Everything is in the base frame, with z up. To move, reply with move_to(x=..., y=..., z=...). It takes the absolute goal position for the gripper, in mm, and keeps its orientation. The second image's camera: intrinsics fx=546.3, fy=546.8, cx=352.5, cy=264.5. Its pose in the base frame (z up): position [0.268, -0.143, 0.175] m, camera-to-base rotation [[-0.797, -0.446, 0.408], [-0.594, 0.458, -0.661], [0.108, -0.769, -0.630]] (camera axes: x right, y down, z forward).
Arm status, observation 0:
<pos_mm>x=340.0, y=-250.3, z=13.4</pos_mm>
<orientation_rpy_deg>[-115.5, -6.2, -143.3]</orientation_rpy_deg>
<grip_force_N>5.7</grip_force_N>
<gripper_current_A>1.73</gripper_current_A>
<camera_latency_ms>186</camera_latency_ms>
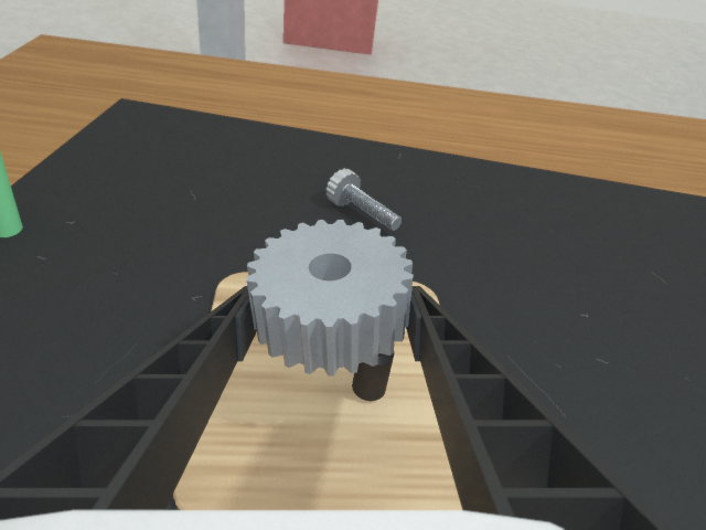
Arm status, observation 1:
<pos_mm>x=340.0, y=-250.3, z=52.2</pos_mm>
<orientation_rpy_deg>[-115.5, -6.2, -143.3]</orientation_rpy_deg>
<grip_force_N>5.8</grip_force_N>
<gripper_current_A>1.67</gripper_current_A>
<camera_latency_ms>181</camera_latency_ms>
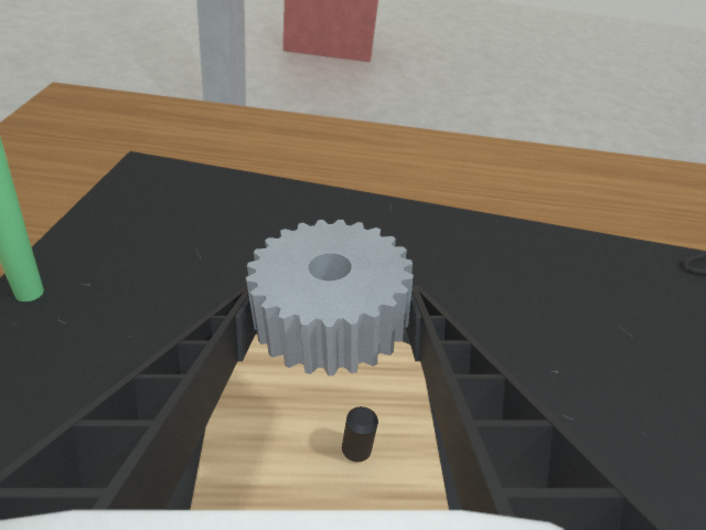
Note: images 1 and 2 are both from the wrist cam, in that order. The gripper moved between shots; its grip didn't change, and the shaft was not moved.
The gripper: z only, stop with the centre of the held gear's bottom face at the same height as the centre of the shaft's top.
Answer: move_to(x=340.0, y=-250.3, z=1.0)

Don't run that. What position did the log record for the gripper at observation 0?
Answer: x=340.0, y=-250.3, z=13.4
